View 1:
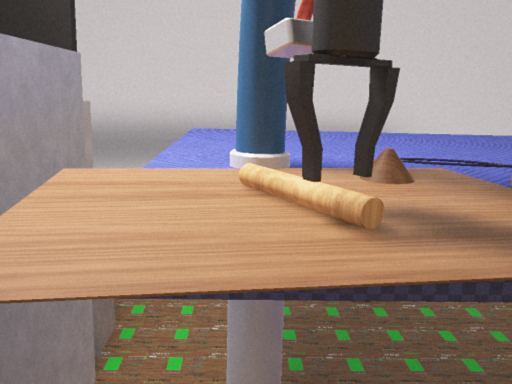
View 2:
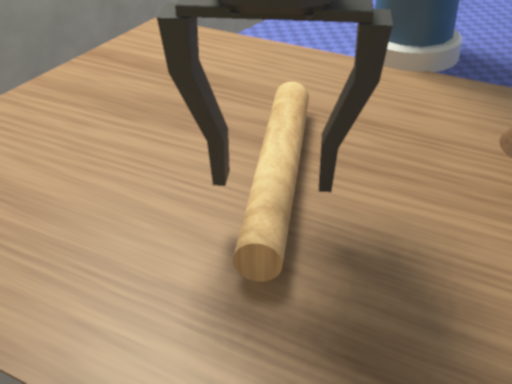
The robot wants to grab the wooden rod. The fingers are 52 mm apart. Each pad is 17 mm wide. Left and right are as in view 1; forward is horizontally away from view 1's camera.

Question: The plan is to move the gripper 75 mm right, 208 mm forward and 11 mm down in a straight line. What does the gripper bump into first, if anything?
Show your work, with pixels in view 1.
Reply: Path of the gripper's tip: (337, 178) to (368, 160)
Height above the table: 34 mm to 22 mm
After 178 mm, a finger hits the cone at (380, 160).
Answer: The cone
